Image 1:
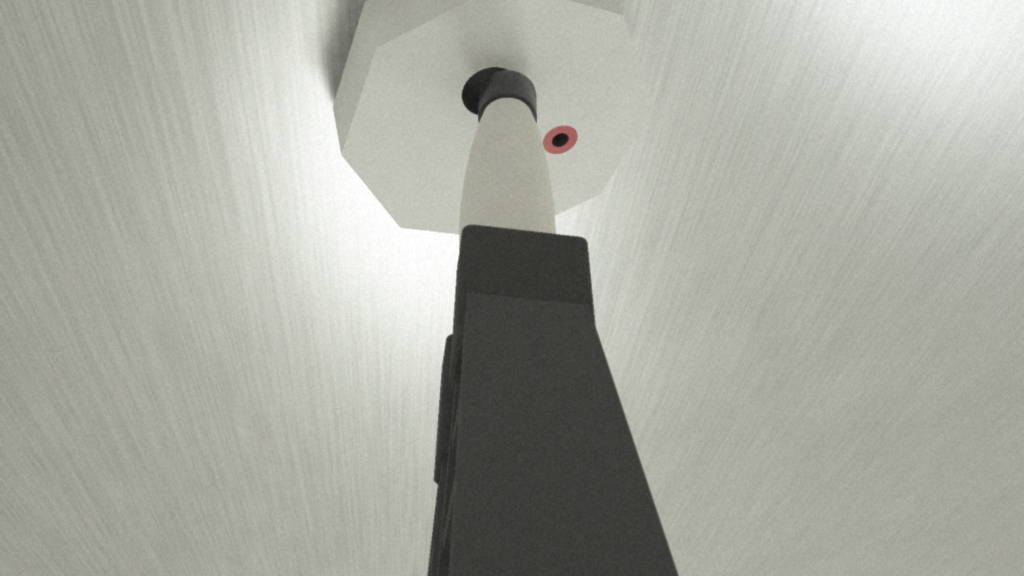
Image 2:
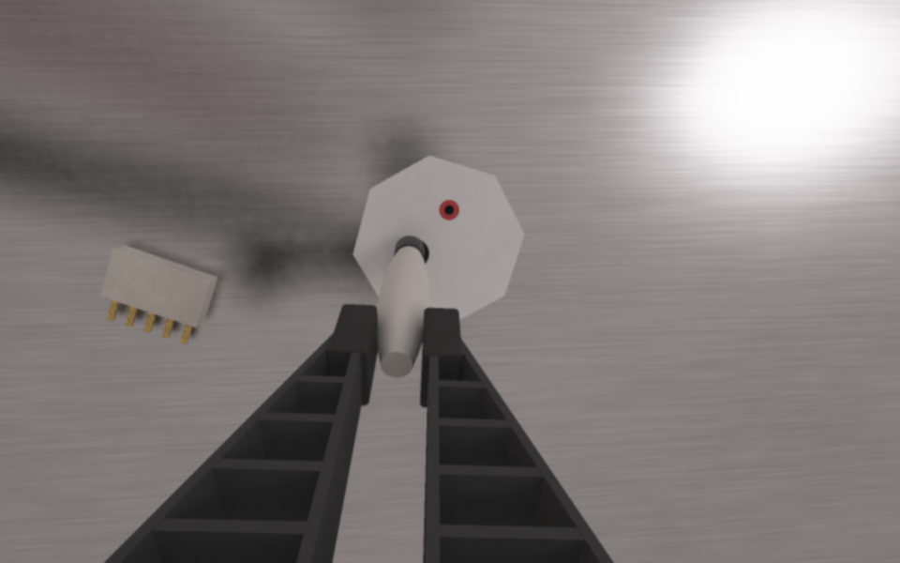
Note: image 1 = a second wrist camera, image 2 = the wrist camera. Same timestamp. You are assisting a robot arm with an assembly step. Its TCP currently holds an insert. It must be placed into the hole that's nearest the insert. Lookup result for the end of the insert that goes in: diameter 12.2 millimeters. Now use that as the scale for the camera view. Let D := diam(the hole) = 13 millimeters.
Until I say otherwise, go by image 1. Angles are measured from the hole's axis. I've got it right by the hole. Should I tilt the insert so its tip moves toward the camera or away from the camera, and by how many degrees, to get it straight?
Tip toward the camera, 9°

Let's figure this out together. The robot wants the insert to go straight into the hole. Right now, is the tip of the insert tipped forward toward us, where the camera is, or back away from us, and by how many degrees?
Back away from us, 9 degrees.

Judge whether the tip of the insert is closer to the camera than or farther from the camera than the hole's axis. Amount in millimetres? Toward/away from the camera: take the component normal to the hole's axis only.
Closer, 0.6 mm

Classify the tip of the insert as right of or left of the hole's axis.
Right

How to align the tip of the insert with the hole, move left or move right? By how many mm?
Left, 3.3 mm

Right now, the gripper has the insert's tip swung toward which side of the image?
Right

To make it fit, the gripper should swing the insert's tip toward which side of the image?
Left
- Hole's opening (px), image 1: [490, 92]
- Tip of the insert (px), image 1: [507, 93]
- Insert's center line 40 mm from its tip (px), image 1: [507, 216]
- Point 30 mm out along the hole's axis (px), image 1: [525, 185]
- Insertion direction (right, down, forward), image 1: [-0.24, -0.75, 0.62]
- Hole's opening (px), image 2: [414, 253]
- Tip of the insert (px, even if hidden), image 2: [409, 248]
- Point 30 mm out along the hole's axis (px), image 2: [415, 268]
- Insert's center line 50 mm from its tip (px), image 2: [402, 311]
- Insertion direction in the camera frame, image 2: [-0.08, -0.23, 0.97]
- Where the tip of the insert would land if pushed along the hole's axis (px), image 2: [409, 247]
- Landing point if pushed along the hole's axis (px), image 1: [504, 84]

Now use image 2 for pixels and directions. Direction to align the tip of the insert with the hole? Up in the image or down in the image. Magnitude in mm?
Down, 2.8 mm

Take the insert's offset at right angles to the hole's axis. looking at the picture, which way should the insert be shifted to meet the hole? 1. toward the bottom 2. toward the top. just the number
1

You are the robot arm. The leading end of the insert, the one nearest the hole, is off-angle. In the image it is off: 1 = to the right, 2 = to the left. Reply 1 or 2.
1
